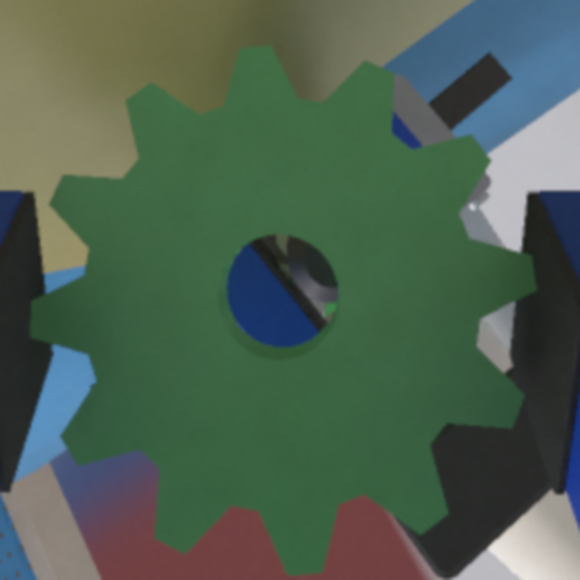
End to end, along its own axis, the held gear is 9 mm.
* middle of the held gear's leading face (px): [282, 288]
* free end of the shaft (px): [332, 258]
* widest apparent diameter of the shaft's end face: 58 px
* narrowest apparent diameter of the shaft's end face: 56 px
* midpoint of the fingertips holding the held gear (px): [280, 275]
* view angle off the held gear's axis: 5.9°
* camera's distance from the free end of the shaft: 12.2 cm
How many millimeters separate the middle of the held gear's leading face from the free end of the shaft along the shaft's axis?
Hard to tell when looking along the axis: about 0 to 13 mm. A look from the side would help.
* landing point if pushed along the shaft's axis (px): [282, 282]
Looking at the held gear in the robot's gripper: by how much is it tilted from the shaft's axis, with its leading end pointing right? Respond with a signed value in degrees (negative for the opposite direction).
2.6
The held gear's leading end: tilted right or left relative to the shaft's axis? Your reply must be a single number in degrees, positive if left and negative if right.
-2.6
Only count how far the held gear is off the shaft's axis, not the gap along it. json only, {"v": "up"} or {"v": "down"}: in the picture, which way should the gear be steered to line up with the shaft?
{"v": "up"}
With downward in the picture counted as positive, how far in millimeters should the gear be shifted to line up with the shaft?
-3 mm
